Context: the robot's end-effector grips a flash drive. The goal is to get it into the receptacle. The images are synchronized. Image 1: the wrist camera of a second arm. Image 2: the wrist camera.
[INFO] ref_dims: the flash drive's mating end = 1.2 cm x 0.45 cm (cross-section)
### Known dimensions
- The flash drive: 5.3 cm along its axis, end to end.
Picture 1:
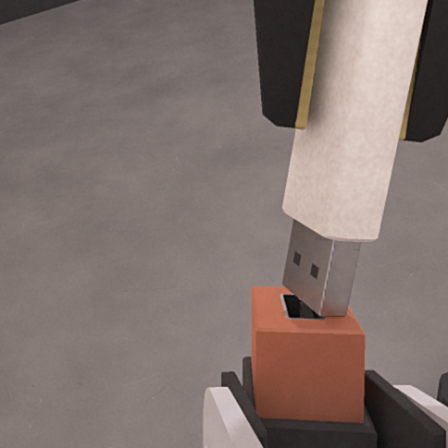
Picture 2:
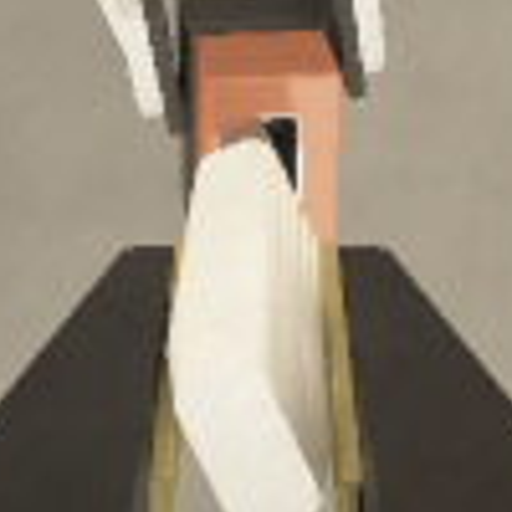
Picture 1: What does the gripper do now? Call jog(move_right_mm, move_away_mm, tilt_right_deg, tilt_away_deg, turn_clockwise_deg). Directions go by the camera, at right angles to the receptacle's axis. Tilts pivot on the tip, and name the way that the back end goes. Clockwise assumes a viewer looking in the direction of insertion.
jog(-1.6, 0.5, -9, 4, 23)
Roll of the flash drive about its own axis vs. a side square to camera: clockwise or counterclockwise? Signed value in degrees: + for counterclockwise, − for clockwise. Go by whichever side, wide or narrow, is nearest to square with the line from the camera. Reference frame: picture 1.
33
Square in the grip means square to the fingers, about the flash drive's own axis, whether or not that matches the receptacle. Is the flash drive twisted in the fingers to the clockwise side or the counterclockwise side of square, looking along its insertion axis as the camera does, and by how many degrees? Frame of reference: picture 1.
the counterclockwise side, 23 degrees
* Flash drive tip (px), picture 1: (312, 300)
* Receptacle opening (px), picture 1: (301, 306)
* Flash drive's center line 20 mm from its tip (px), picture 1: (336, 172)
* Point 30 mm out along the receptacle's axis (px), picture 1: (303, 110)
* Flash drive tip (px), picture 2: (262, 169)
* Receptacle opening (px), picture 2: (274, 169)
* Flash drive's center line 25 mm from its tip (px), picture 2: (256, 273)
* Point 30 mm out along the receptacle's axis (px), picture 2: (321, 321)
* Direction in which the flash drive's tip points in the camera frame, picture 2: [0.02, -0.23, 0.97]
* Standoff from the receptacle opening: 1.1 mm
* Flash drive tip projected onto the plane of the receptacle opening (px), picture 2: (260, 165)
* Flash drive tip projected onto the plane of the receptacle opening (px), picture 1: (312, 307)
